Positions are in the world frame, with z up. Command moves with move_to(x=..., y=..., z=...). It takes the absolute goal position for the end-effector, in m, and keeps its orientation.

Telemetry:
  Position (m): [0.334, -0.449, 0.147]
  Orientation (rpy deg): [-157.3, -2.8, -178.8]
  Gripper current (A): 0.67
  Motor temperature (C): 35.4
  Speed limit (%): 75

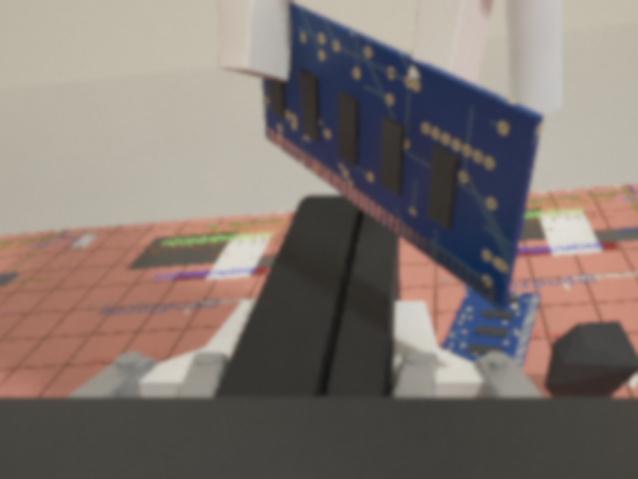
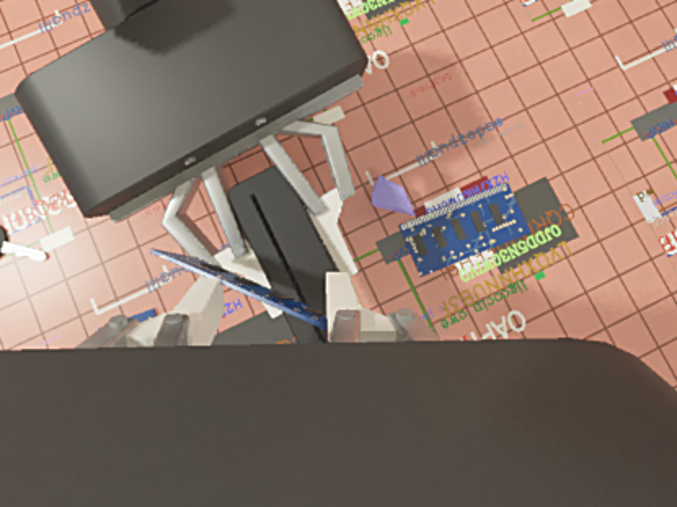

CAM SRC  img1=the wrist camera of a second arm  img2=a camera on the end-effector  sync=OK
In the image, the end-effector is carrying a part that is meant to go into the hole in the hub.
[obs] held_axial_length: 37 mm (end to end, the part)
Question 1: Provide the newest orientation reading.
[-157.3, -2.8, -178.8]
